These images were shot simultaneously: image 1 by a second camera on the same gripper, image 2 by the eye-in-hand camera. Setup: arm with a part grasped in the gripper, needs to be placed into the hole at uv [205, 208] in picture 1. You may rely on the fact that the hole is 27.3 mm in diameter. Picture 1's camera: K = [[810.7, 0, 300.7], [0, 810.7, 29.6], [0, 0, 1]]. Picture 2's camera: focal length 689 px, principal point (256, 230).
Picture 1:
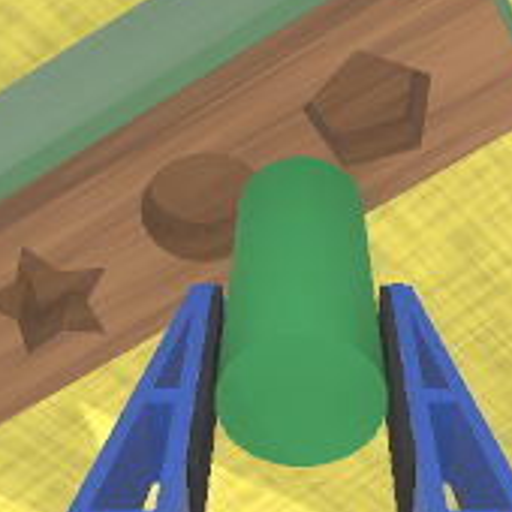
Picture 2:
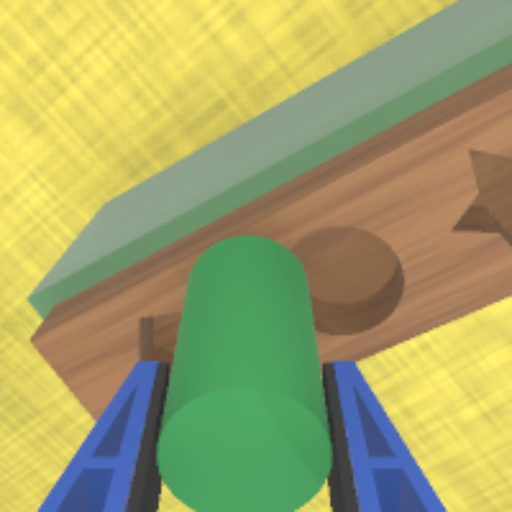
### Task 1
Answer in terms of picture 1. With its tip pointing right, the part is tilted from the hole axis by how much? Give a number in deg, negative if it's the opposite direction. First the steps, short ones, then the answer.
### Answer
Tip at (301, 211)
50 mm back along its center line: (301, 397)
If it were straight, that would be at (335, 397)
The difference has a component of 34.0 px left
At about 6.53 px/mm, that's 34.0 / 6.53 = 5.2 mm
Its tail end leans asin(5.2 / 50) = 6° that way, so its tip points right
Answer: 6
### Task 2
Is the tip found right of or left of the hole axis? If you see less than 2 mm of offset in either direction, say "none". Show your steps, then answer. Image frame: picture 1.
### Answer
Tip at (301, 211), hole at (205, 208)
Gap along the axis ≈ 4.3 mm
Pushed straight in, it lands at (299, 200)
Its miss has a component of 94.0 px right
Scale that way ≈ 4.68 px/mm
Offset = 94.0 / 4.68 = 20.1 mm
Answer: right
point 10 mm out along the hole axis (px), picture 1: (205, 236)
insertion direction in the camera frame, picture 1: [-0.10, -0.36, 0.93]
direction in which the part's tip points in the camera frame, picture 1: [0.00, -0.36, 0.93]
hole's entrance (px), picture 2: (341, 282)
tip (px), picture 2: (248, 290)
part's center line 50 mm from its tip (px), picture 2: (244, 454)
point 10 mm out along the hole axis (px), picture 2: (341, 306)
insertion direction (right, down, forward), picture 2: [0.10, -0.41, 0.91]
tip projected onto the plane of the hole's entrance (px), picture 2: (250, 281)
